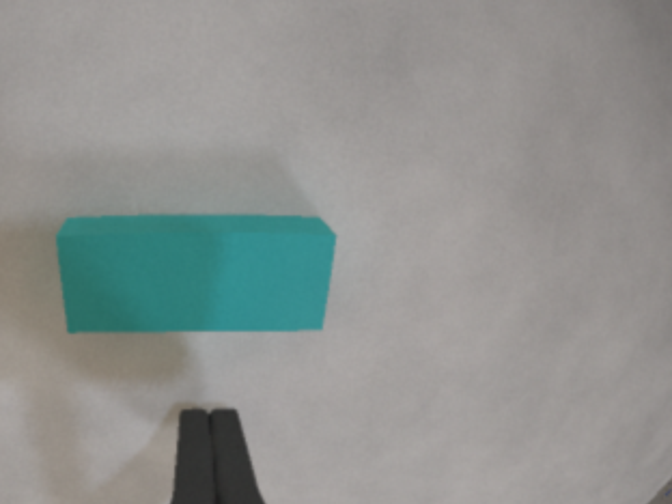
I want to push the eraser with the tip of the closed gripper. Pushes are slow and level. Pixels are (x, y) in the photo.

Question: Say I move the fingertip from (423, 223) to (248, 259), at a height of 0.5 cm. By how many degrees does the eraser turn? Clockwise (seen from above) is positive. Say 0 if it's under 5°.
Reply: 0
